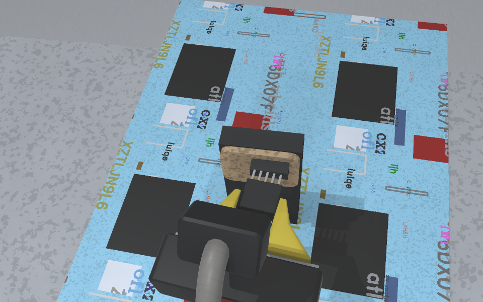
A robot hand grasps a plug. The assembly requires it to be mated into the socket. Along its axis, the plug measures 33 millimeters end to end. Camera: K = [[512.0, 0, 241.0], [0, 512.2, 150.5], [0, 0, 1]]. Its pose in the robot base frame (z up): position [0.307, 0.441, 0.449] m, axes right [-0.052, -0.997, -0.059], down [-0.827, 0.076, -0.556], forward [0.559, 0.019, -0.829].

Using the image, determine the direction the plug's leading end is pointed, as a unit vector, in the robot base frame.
[0.94, -0.32, 0.06]
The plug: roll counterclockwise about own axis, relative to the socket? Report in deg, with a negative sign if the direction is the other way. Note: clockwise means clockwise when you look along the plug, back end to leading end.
2
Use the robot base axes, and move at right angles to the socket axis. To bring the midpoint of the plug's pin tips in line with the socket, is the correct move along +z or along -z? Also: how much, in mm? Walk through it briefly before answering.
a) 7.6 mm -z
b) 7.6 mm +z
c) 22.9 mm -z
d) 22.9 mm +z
Move right ≈ 0.9 mm, along [-0.22, -0.97, -0.10]
Move farther from the camera ≈ 7.5 mm, along [0.02, 0.10, -1.00]
z: 0.9 × -0.1 + 7.5 × -1.0 = -7.6 mm
=> a
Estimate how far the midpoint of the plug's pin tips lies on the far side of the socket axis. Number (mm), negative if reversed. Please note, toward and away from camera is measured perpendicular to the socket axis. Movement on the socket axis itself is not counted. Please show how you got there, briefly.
Leading end at (267, 172), socket at (268, 174)
Gap along the axis ≈ 2.9 mm
Pushed straight in, it lands at (268, 169)
Its miss has a component of 5.1 px closer to the camera
Scale that way ≈ 0.68 px/mm
Offset = 5.1 / 0.68 = 7.5 mm
=> -7.5
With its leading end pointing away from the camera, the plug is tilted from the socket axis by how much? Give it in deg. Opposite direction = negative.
-4
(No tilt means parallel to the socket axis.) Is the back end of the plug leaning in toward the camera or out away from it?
away
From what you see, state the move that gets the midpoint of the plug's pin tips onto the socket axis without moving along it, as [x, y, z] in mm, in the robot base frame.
[0.0, -0.2, -7.6]
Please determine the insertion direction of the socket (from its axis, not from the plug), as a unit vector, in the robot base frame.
[0.98, -0.22, 0.00]
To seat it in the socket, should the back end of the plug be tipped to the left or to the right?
right
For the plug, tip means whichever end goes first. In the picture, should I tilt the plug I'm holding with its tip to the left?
Yes
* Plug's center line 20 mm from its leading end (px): (261, 196)
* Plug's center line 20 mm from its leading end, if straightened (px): (264, 195)
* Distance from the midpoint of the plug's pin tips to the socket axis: 7.6 mm
